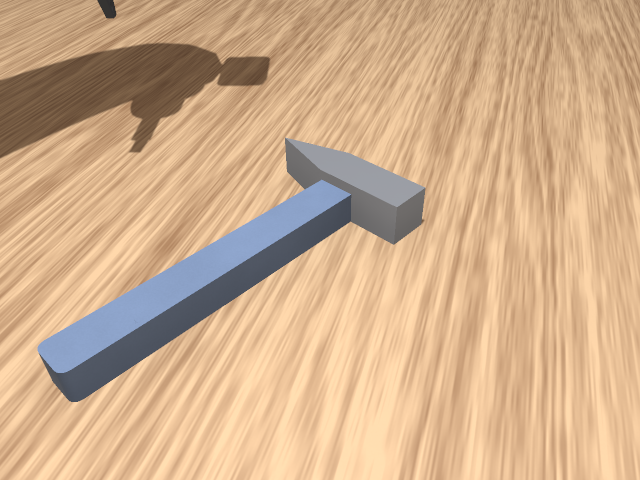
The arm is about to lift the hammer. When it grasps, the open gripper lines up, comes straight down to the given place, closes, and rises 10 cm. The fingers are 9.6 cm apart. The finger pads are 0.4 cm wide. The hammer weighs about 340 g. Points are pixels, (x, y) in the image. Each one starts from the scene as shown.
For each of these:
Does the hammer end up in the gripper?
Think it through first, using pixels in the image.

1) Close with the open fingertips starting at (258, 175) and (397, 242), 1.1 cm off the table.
Way in: clear.
The fingers overlap it by 0.7 cm from their tips.
Width at the pads: 2.0 cm
Once gripped, the pads press on it head-on.
Weight: about 340 g
Center of mass: (343, 196), 1.3 cm horizontally from the middle of where it's gripped
The pads can hold that.
Answer: Yes

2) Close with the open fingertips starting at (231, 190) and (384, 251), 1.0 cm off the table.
Way in: clear.
The fingers overlap it by 0.7 cm from their tips.
Width at the pads: 2.1 cm
Once gripped, the pads press on it about 10° from head-on.
Weight: about 340 g
Center of mass: (343, 196), 2.7 cm horizontally from the middle of where it's gripped
The pads can hold that.
Answer: Yes
